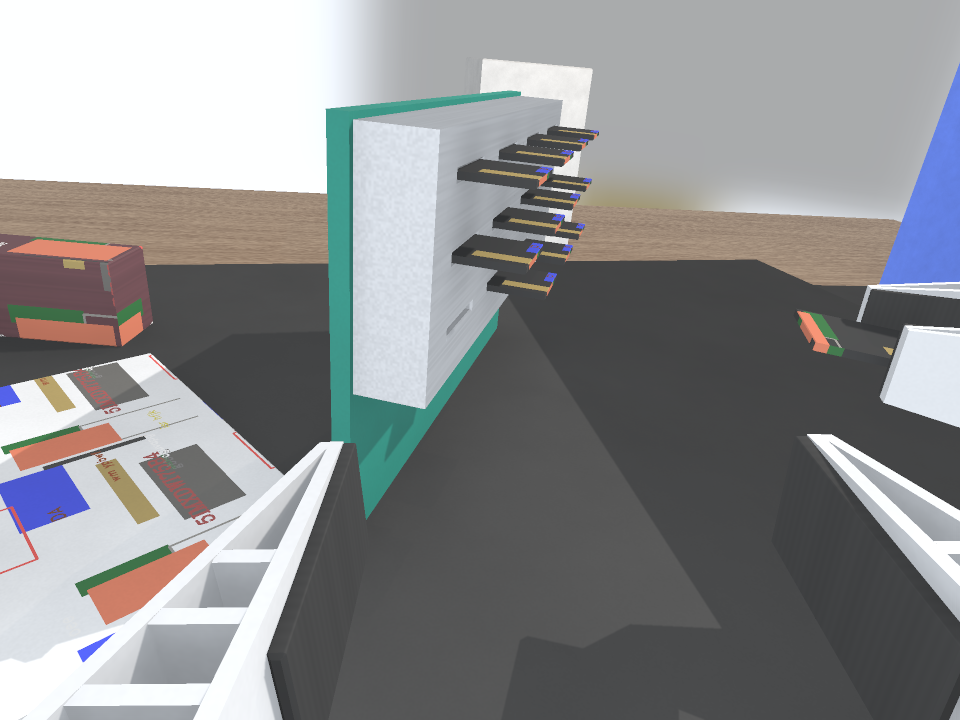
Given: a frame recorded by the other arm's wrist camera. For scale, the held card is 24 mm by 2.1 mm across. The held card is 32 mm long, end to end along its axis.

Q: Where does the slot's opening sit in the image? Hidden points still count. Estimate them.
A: [460, 319]
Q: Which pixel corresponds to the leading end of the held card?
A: [803, 328]
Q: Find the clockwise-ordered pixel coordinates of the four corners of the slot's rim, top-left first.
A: [472, 301], [471, 309], [446, 338], [447, 330]
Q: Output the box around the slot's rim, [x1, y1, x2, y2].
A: [446, 301, 472, 338]
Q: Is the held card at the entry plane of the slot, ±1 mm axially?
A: No
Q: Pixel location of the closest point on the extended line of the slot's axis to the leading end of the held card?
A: [788, 377]
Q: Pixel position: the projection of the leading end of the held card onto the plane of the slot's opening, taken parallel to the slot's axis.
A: [464, 272]
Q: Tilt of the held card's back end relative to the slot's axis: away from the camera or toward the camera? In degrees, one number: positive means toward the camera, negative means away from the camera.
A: -2
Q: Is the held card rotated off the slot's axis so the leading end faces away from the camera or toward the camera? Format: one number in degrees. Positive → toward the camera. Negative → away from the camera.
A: 2
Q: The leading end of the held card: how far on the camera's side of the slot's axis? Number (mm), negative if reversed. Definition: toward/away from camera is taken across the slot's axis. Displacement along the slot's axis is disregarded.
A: 4
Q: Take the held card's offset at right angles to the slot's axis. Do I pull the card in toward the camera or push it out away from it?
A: Push it out away from the camera, 4 mm.
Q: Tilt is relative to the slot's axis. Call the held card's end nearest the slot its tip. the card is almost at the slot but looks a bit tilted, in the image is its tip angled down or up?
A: its tip is angled up.
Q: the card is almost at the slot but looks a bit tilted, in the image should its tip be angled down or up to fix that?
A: its tip should be angled down.
